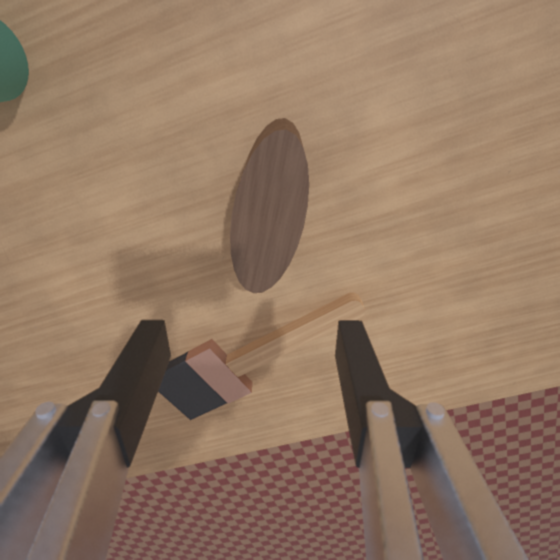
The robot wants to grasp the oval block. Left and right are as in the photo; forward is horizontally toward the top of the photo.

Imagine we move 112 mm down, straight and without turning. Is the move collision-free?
Yes.
